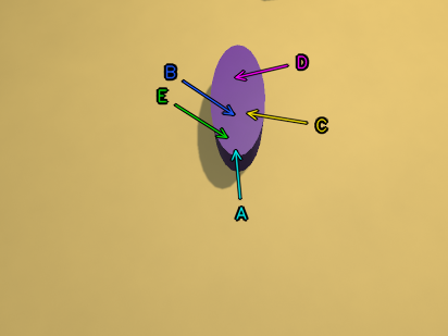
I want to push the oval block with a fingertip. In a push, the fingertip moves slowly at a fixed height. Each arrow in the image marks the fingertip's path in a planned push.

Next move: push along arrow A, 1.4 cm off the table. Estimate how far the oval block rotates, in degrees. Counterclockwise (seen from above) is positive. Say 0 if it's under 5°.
0
